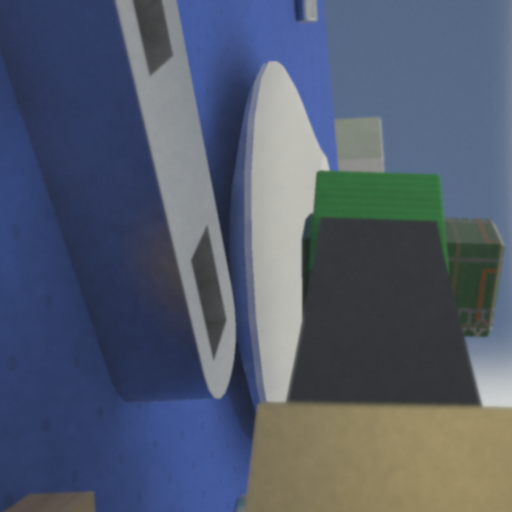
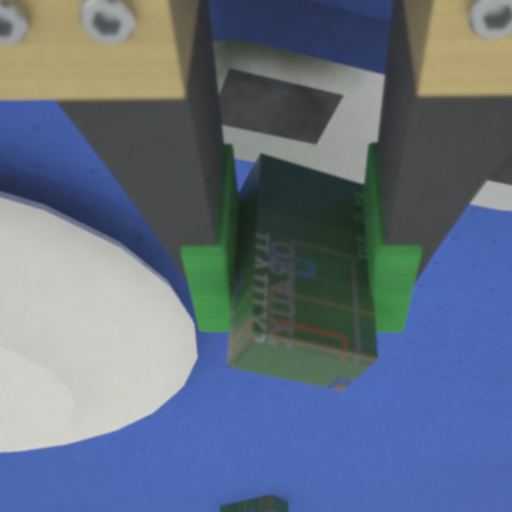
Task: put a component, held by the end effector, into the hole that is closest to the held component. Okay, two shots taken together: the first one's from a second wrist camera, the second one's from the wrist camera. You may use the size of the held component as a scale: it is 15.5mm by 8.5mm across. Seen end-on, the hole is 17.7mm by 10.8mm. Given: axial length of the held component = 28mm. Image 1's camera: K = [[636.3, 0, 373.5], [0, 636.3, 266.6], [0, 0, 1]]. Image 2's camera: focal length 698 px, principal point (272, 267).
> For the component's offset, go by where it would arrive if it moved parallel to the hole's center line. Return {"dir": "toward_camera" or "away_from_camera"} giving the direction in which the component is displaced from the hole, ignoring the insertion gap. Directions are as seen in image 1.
{"dir": "toward_camera"}
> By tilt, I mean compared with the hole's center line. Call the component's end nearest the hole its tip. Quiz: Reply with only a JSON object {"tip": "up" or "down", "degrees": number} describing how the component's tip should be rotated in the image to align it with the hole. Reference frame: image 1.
{"tip": "down", "degrees": 4}
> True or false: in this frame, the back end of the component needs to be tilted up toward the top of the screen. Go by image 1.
True
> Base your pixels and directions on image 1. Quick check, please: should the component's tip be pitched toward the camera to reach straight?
No
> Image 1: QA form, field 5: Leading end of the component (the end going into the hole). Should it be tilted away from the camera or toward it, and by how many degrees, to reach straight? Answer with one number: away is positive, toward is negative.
3°
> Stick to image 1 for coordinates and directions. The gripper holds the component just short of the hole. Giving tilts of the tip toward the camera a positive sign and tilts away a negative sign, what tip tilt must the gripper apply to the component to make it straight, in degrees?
-3°
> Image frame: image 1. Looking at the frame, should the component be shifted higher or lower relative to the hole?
Lower
